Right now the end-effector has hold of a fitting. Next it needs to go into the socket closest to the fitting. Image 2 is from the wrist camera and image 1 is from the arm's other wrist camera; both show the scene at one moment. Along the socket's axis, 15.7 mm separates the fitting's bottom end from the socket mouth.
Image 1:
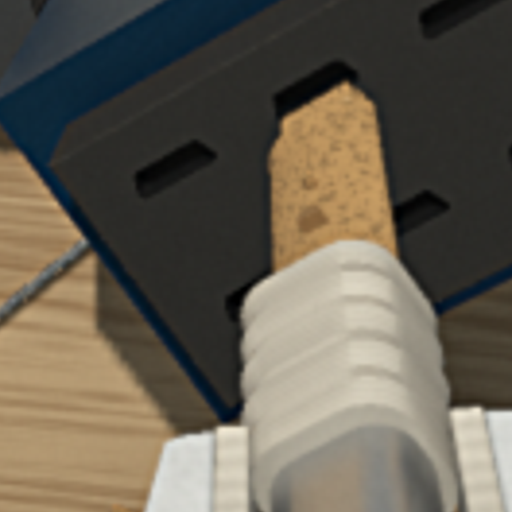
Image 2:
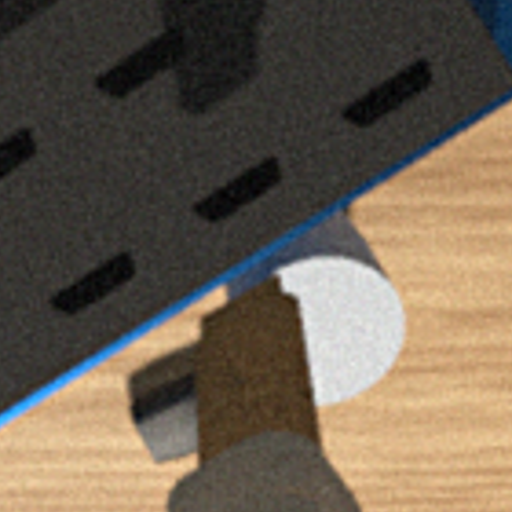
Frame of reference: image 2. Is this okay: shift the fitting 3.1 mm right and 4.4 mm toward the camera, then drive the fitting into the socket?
Not yet. Swing the fitting's tail end 5 degrees right and 5 degrees away from the camera, pivoting on its leading end. Then make that move, and slide it straight in.

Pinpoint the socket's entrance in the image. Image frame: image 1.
[312, 89]

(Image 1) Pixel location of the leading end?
[319, 109]

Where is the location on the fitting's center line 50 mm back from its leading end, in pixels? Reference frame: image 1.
[348, 417]

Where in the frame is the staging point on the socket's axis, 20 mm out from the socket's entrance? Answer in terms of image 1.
[300, 169]

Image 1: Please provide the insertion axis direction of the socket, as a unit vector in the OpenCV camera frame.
[0.12, -0.30, 0.95]

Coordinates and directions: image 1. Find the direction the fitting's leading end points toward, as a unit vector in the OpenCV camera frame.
[0.01, -0.35, 0.94]

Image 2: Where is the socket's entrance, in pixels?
[239, 192]

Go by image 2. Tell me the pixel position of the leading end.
[244, 302]

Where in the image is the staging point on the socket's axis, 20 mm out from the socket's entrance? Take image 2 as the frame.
[268, 281]

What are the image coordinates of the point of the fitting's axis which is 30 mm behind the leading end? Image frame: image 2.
[259, 463]

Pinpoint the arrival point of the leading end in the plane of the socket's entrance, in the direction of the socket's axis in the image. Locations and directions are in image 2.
[224, 231]

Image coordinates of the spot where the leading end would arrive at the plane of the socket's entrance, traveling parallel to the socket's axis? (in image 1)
[328, 50]

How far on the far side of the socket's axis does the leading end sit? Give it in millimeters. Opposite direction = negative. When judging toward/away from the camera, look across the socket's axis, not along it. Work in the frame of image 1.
-5.2

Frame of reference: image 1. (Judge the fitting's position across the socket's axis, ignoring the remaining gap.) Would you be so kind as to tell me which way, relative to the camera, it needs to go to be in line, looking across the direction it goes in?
Away from the camera
